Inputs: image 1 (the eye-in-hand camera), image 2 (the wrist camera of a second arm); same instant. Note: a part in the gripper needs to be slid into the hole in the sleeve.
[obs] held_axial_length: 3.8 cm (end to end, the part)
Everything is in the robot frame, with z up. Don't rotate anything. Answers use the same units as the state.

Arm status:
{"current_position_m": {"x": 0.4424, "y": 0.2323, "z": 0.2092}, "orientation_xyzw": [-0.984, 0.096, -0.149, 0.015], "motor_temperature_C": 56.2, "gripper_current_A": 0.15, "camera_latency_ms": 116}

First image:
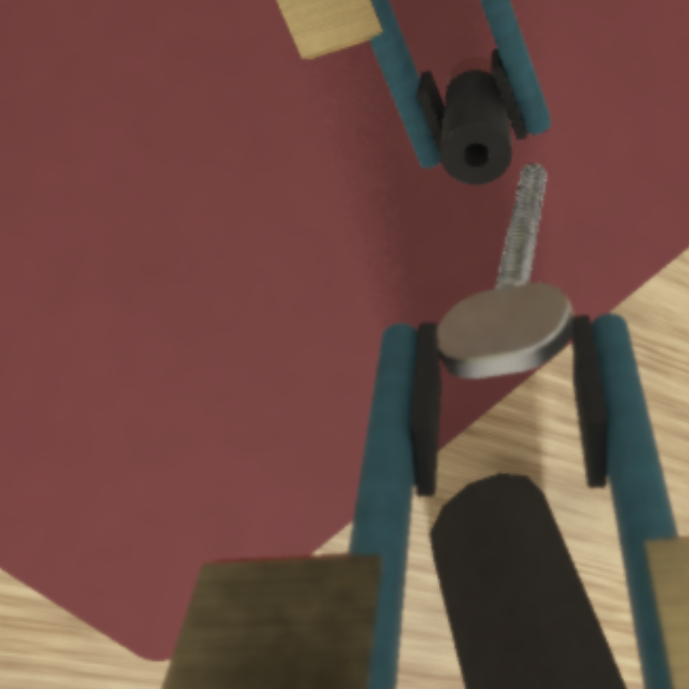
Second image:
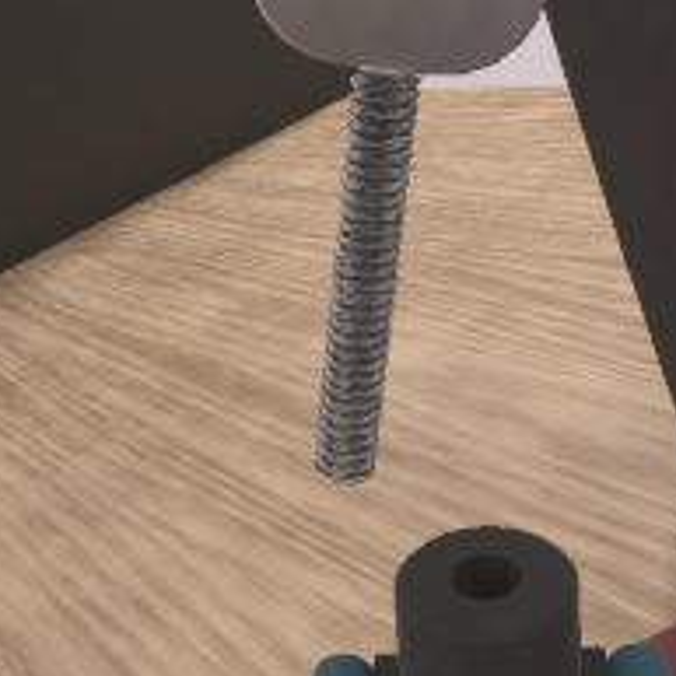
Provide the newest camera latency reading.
116 ms
